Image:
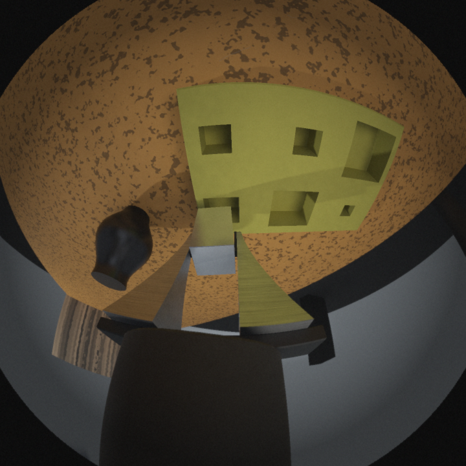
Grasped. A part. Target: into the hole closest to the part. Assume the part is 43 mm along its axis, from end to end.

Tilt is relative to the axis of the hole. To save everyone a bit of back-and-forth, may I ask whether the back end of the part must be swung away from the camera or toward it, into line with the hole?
Away
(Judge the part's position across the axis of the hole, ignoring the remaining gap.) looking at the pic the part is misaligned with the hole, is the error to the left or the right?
to the left
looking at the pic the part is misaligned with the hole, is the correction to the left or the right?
to the right
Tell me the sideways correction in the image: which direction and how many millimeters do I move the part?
Right, 4.6 mm
